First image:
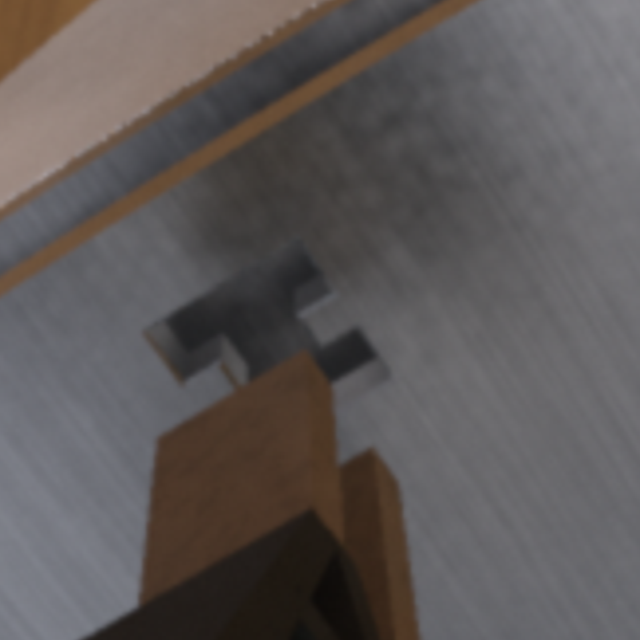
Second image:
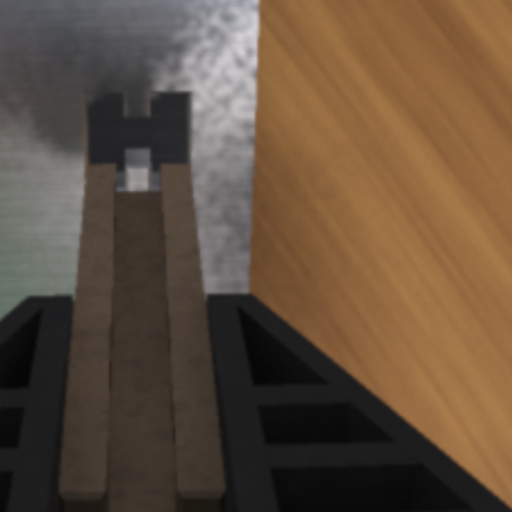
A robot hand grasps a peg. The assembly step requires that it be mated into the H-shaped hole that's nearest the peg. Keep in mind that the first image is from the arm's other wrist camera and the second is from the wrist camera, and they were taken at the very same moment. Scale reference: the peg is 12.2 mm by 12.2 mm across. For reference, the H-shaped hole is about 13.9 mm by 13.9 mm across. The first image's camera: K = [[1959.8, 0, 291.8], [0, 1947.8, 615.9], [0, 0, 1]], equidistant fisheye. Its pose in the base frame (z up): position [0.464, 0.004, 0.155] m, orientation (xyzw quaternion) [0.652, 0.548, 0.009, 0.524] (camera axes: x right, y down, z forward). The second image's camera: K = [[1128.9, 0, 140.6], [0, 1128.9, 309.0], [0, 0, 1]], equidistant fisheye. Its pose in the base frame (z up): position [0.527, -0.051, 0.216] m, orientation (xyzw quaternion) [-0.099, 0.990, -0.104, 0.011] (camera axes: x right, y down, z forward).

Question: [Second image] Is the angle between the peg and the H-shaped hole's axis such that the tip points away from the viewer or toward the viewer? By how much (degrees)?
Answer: 0°
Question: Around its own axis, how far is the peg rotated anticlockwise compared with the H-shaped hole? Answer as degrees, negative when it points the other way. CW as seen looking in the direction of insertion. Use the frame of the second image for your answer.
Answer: 0
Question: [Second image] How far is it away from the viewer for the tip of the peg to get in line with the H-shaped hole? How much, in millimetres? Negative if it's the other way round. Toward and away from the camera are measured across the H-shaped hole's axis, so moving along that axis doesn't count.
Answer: -0.8
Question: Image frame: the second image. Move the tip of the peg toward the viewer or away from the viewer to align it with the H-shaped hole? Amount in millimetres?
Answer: toward, 0.8 mm
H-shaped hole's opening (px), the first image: (270, 356)
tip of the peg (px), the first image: (278, 457)
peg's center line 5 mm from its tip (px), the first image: (279, 489)
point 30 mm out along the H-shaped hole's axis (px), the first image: (269, 535)
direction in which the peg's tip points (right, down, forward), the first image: [-0.01, -0.51, 0.86]
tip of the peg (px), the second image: (138, 208)
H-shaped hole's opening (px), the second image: (137, 142)
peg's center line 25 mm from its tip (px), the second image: (140, 317)
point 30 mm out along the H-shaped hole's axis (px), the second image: (138, 243)
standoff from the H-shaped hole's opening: 19.3 mm
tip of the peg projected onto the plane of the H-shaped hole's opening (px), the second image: (138, 147)
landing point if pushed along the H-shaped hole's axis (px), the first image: (278, 350)
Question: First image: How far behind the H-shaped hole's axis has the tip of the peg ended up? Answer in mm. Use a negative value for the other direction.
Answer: -0.5
